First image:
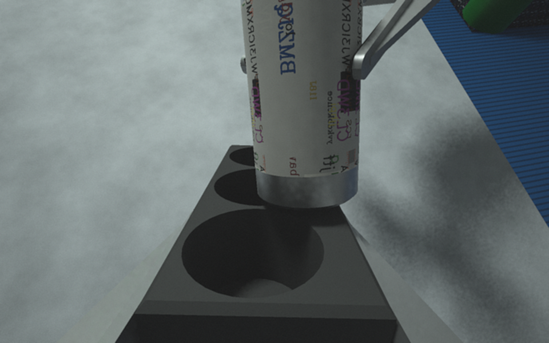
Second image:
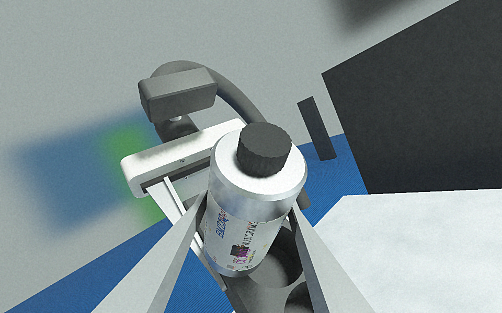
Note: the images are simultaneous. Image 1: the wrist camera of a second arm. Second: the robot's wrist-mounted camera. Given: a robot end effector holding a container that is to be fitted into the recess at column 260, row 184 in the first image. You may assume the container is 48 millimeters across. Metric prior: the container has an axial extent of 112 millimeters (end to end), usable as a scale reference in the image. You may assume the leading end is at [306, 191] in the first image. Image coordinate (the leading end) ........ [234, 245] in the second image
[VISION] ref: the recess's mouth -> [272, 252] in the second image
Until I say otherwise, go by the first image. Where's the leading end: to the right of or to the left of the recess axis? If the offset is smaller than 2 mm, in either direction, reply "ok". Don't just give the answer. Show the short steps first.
Leading end at [306, 191], recess at [260, 184]
Gap along the axis ≈ 5.3 mm
Pushed straight in, it lands at [305, 200]
Its miss has a component of 45.8 px to the right
Scale that way ≈ 1.88 px/mm
Offset = 45.8 / 1.88 = 24.4 mm
Answer: Right
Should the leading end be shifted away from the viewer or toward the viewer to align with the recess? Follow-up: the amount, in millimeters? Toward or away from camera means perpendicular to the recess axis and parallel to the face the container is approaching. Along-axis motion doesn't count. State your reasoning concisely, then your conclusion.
The first image: leading end at [306, 191], recess at [260, 184]
The second image: leading end at [234, 245], recess at [272, 252]
Let g be the gap along the axis, d the offset away from the first image's camera, and s the offset to the right in the first image
s ≈ 24.3 mm
In the first image it looks -3.2 mm out along the axis: 0.92 g + 0.4 d - 0.04 s = -3.2
In the second image it looks -4.2 mm out along the axis: 0.41 g - 0.59 d - 0.7 s = -4.2
Solving: g = 5.4 mm, d = -18.0 mm
Answer: Away, 18.0 mm
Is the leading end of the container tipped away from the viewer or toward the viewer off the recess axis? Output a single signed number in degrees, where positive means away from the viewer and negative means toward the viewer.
-4
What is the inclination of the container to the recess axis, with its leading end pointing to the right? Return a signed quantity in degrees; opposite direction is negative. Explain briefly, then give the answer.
Leading end at [306, 191]
50 mm back along its center line: [302, 84]
If it were straight, that would be at [315, 83]
The difference has a component of 11.7 px to the left
At about 2.34 px/mm, that's 11.7 / 2.34 = 5.0 mm
Its rear end leans asin(5.0 / 50) = 6° that way, so its leading end points to the right
Answer: 6
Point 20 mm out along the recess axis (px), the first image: [260, 150]
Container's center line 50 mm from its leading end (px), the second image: [244, 211]
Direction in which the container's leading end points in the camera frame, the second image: [-0.17, 0.69, 0.70]
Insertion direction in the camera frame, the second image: [-0.05, 0.70, 0.71]
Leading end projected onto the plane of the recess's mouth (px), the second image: [234, 248]
